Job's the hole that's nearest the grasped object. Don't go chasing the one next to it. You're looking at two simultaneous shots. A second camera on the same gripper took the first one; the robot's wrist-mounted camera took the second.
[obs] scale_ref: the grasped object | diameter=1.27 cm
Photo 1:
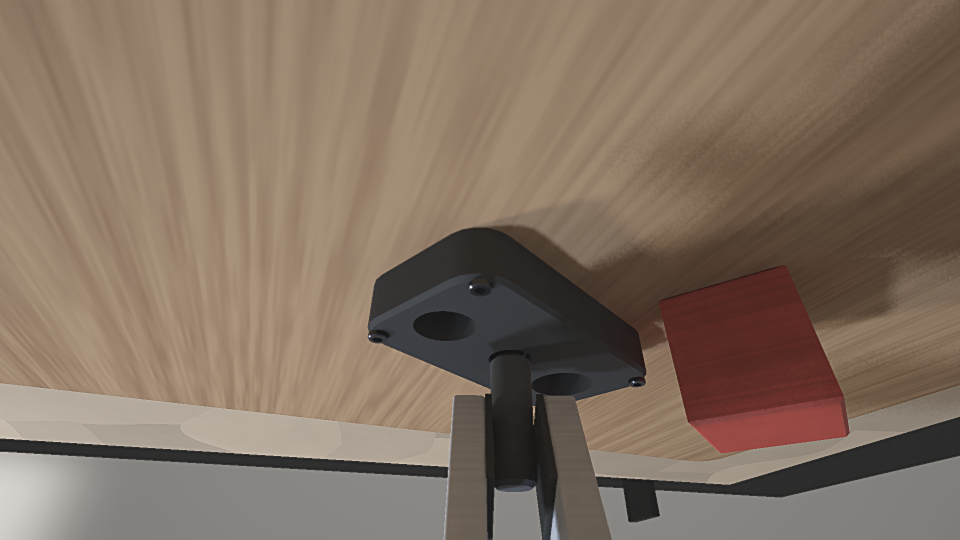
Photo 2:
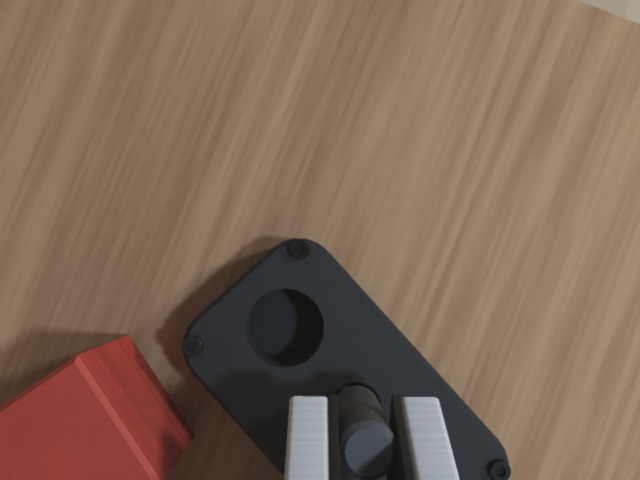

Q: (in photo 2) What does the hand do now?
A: It's lined up and straight, so push it straight in.
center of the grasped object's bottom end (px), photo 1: [510, 359]
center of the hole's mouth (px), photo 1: [510, 359]
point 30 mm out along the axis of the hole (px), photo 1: [513, 456]
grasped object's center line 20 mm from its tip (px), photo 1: [512, 422]
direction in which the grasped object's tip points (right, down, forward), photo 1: [0.01, -0.82, 0.58]
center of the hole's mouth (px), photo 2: [356, 407]
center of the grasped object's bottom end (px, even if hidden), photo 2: [355, 407]
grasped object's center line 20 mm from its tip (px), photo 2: [361, 428]
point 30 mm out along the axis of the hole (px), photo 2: [364, 439]
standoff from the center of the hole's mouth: 0.2 mm
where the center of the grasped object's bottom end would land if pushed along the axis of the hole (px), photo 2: [355, 407]
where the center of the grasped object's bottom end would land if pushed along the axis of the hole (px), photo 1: [510, 359]
